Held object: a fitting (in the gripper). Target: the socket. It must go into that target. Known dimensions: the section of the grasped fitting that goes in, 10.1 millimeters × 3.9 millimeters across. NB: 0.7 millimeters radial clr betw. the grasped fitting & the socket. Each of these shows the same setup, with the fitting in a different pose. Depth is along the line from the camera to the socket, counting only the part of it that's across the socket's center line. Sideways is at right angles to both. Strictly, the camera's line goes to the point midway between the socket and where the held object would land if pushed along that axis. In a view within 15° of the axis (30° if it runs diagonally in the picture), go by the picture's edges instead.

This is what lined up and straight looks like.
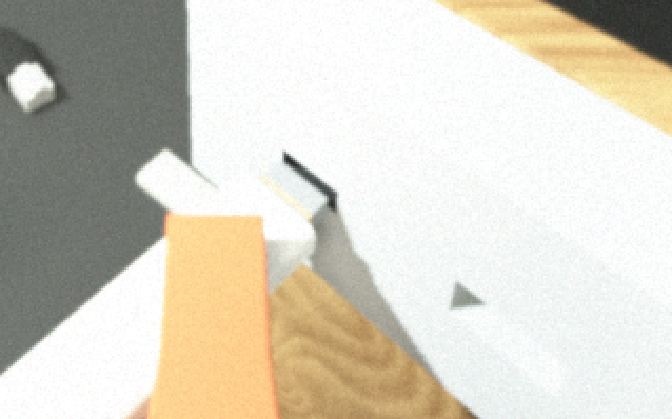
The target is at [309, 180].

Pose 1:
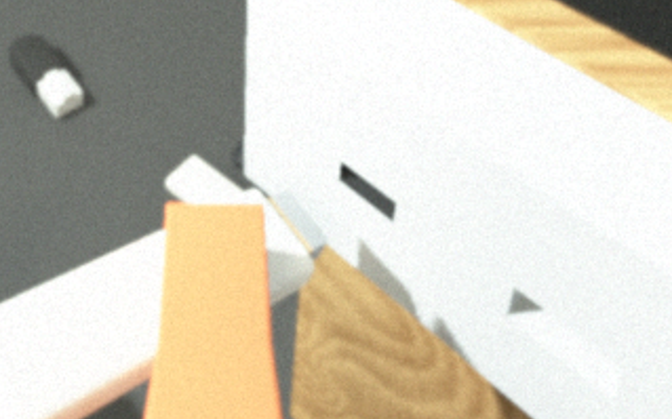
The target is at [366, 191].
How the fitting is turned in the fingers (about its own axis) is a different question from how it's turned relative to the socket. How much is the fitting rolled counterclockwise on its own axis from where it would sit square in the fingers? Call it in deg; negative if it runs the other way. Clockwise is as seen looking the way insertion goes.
-8.9
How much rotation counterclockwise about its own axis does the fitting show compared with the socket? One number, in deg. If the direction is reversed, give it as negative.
-9.7
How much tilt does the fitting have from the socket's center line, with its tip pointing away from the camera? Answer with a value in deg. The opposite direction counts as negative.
+14.6
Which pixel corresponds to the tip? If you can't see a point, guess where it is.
[303, 222]

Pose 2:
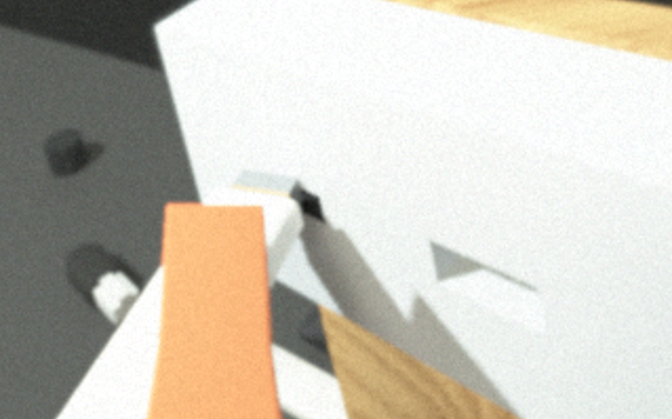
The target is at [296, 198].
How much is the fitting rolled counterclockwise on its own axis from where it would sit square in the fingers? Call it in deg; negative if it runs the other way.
+18.5
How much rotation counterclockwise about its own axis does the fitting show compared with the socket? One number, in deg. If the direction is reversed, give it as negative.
-0.7
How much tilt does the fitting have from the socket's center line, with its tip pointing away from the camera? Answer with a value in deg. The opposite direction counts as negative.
+13.3
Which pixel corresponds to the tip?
[272, 182]

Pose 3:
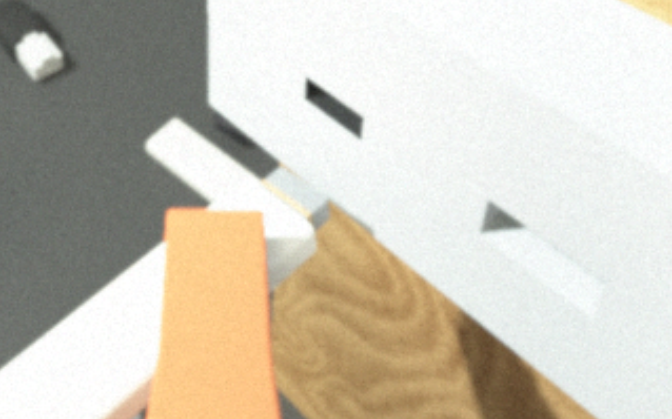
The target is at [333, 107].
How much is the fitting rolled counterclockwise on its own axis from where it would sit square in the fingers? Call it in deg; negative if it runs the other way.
+11.0
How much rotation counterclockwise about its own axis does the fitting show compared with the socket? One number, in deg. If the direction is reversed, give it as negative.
+11.0
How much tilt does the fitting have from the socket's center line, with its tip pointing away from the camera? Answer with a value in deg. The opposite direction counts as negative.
-0.9
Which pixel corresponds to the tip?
[306, 191]

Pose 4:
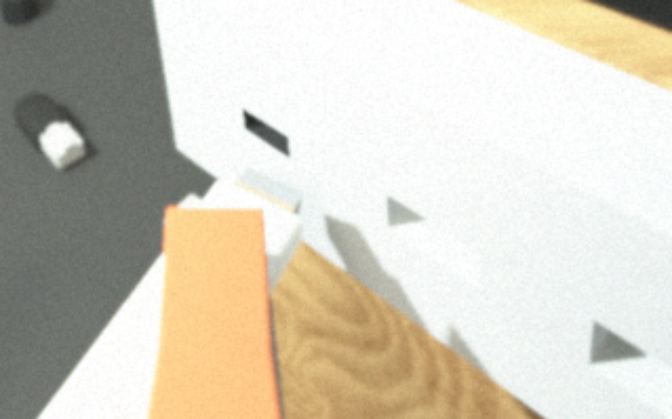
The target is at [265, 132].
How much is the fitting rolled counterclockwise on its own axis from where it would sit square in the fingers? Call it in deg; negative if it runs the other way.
-1.7
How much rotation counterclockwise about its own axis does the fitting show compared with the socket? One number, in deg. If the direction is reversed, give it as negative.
-8.6
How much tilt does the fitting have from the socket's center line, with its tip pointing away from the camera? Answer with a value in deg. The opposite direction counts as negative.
+17.4
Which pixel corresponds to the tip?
[273, 188]

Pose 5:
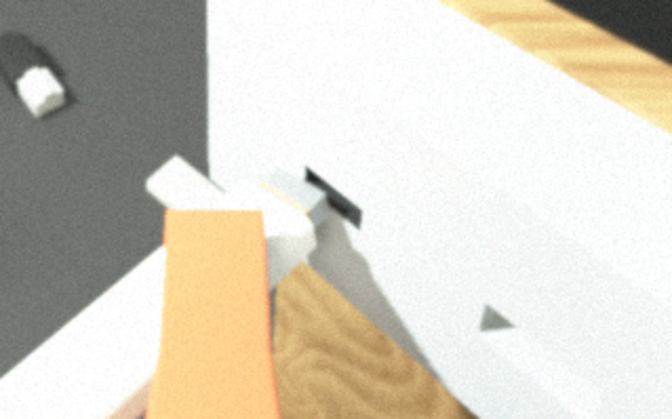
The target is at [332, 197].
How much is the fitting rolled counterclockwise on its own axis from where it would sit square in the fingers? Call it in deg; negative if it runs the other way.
+15.5
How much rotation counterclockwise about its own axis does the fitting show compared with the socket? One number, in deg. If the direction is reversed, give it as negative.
+15.5
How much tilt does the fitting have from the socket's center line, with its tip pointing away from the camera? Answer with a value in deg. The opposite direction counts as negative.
-0.3
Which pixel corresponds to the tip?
[304, 189]

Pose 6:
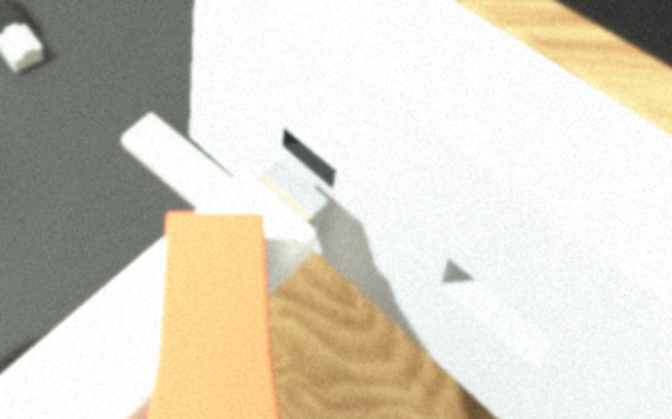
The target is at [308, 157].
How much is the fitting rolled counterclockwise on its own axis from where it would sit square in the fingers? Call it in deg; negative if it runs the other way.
-2.4
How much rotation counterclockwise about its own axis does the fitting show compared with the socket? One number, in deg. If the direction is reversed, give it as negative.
+1.1
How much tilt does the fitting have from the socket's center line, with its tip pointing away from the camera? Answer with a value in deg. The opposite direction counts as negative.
0.0
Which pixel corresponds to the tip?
[302, 186]

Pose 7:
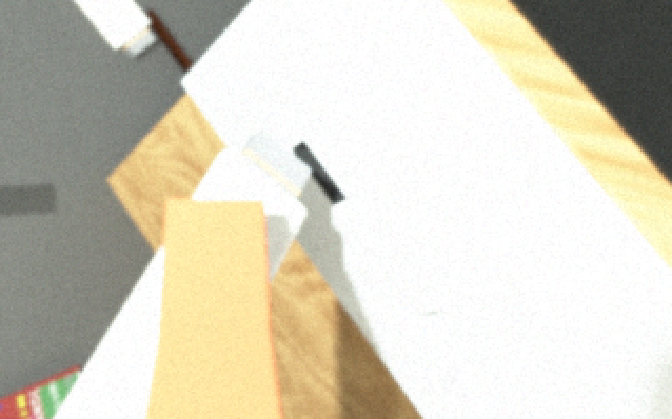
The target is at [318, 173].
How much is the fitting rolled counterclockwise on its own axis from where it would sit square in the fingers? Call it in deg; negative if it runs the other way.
-30.3
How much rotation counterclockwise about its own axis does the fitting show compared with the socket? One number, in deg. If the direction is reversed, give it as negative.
-1.9
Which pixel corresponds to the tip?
[280, 151]
